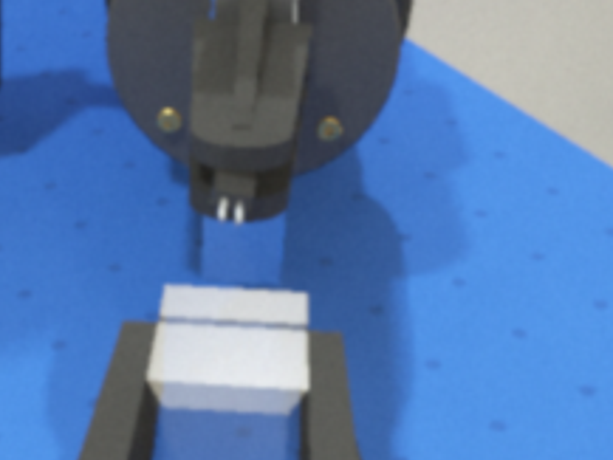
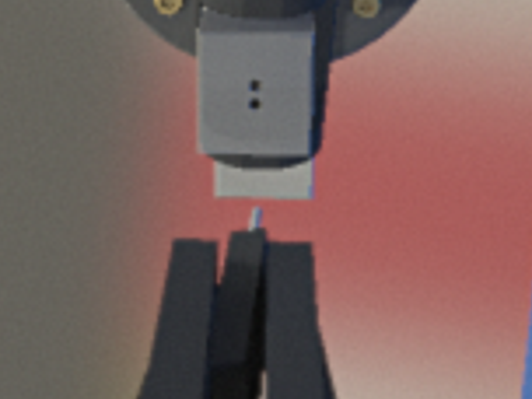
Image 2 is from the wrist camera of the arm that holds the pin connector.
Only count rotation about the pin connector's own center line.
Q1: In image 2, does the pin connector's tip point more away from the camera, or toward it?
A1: Away
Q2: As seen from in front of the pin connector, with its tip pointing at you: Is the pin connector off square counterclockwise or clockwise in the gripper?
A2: Clockwise
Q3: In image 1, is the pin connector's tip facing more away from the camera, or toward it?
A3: Toward
